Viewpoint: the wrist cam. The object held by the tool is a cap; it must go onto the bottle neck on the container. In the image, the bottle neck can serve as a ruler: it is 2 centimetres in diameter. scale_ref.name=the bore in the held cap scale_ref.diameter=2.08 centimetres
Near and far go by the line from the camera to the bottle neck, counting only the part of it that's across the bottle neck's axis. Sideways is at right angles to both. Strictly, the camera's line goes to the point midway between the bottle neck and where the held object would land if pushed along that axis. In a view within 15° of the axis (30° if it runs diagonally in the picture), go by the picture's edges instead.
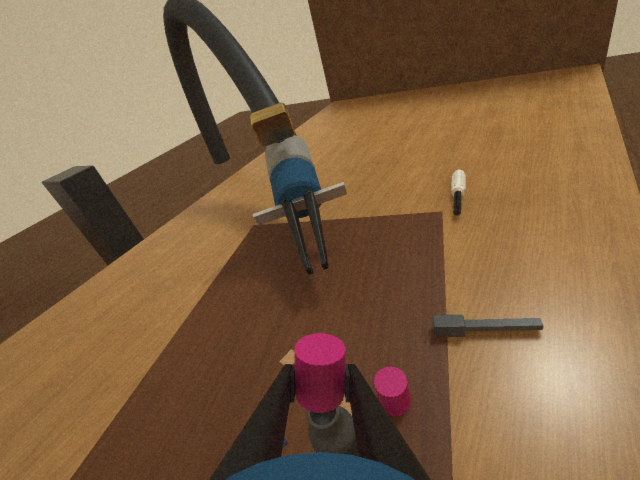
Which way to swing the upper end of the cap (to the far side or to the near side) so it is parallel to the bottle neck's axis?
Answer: Near side
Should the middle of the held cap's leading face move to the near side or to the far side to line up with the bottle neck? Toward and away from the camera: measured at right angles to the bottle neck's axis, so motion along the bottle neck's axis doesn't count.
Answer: Far side
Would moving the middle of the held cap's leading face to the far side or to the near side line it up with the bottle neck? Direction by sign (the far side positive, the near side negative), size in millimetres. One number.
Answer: 14.9
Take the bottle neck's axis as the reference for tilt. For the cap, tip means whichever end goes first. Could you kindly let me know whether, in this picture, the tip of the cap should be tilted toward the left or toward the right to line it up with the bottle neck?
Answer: The tip should be tilted toward the right.
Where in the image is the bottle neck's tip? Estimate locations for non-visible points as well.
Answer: [323, 411]
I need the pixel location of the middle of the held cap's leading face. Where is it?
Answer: [320, 393]
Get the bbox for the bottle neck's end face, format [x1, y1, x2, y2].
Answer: [307, 396, 338, 427]
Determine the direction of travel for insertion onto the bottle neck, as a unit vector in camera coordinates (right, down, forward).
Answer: [0.25, 0.80, 0.55]
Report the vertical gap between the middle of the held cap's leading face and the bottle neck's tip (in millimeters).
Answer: 40.2
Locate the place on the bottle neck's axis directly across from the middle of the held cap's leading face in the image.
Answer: [304, 373]
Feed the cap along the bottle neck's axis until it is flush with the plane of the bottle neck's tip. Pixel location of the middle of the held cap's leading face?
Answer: [337, 431]
